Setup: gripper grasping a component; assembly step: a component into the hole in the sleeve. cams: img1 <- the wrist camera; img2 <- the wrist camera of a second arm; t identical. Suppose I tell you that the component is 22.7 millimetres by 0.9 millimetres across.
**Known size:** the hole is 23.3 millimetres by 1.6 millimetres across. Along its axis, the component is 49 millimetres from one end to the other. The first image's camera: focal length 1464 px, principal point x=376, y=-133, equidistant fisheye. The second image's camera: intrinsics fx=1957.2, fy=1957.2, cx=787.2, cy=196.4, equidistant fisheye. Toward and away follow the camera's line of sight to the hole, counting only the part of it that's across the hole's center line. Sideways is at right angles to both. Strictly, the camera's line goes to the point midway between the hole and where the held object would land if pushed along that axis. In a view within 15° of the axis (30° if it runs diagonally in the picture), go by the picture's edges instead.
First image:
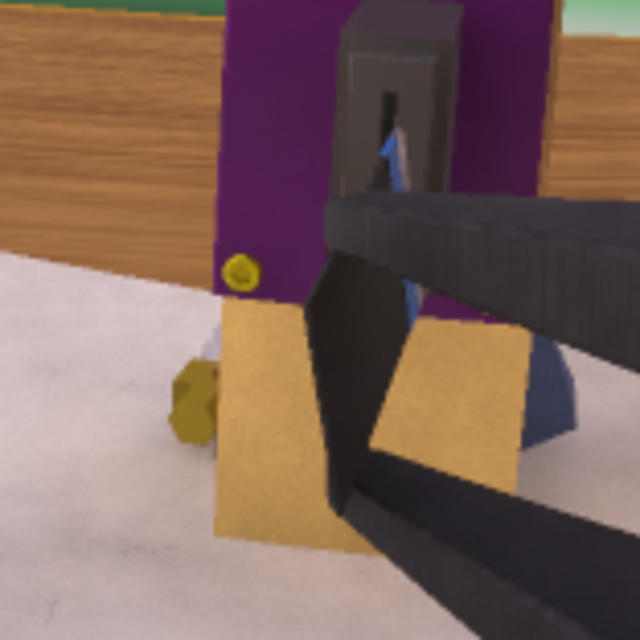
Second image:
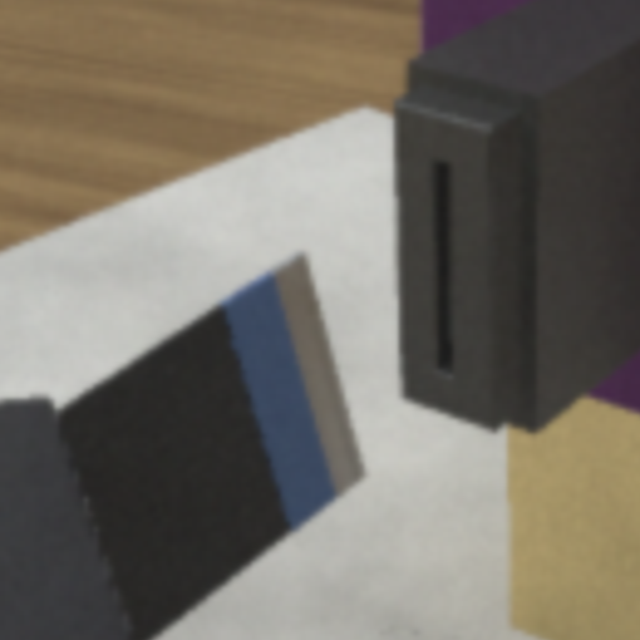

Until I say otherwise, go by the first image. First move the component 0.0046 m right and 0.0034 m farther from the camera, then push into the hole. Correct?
No. That move goes the wrong way. Swing the component's tail end 3° right and 7° closer to the camera, pivoting on its leading end. Turn it 10° clockwise, as seen from its tail end. Move the component 0.0046 m left and 0.0034 m farther from the camera. Then guide it straight in.
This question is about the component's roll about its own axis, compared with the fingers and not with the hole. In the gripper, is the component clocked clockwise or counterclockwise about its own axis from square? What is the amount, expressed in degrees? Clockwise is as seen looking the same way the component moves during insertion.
6° counterclockwise
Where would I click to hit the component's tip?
x=409, y=213
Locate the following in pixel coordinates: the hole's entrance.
x=384, y=175
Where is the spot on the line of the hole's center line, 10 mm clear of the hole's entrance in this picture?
x=377, y=195
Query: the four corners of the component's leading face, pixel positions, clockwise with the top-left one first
x=394, y=127, x=402, y=126, x=424, y=296, x=416, y=296
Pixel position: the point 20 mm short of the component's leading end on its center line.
x=380, y=282
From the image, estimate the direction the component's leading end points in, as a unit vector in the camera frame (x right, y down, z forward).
[0.18, -0.16, 0.97]
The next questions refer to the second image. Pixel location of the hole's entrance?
x=442, y=271
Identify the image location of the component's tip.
x=333, y=366
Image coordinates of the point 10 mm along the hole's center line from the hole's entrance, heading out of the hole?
x=381, y=311
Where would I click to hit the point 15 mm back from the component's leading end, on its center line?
x=214, y=451
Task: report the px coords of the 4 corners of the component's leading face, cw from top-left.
x=298, y=251, x=306, y=253, x=366, y=475, x=359, y=473
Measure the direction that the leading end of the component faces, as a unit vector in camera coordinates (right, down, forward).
[0.52, -0.42, 0.75]
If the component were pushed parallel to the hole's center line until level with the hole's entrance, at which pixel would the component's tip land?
x=485, y=264
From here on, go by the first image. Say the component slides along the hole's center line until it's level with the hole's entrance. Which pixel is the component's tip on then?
x=423, y=162
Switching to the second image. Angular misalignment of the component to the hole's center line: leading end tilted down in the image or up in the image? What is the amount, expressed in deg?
1° up
